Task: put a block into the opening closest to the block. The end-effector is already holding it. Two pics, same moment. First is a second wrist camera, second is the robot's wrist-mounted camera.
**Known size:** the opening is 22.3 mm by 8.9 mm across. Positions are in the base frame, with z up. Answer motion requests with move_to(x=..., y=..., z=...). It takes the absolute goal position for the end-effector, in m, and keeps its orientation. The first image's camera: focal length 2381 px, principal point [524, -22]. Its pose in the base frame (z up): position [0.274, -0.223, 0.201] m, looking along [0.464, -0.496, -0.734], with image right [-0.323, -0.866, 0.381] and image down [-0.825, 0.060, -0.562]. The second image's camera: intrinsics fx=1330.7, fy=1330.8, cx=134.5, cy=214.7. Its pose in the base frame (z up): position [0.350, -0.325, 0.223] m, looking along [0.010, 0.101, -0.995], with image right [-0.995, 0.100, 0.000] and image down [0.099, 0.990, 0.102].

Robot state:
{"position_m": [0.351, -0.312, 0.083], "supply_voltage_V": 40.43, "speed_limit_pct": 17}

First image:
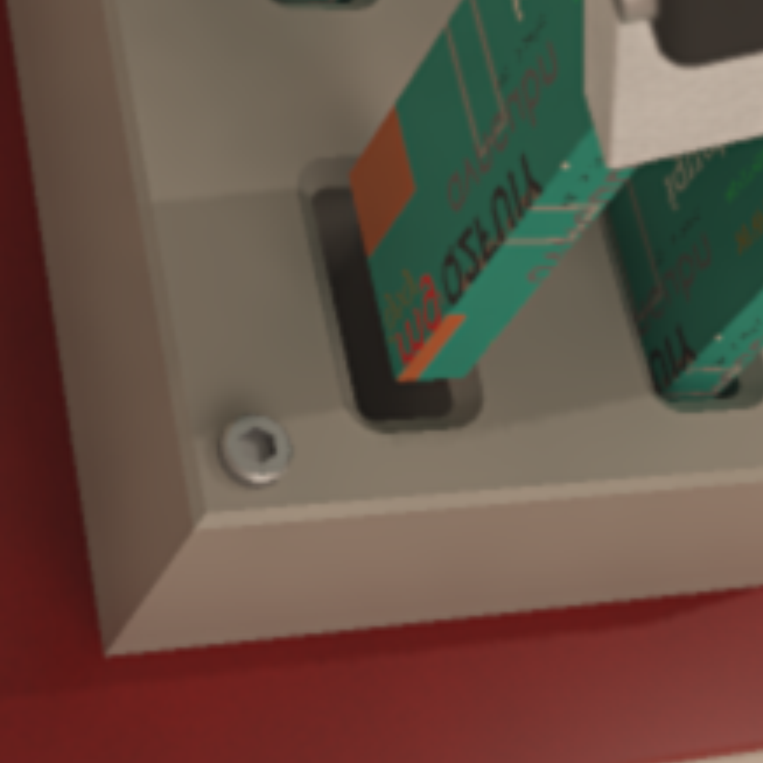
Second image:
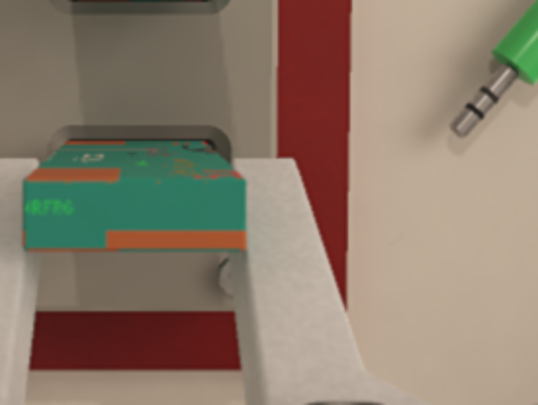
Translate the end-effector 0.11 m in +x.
move_to(x=0.461, y=-0.312, z=0.083)

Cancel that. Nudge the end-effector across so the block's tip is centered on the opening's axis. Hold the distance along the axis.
move_to(x=0.351, y=-0.311, z=0.083)
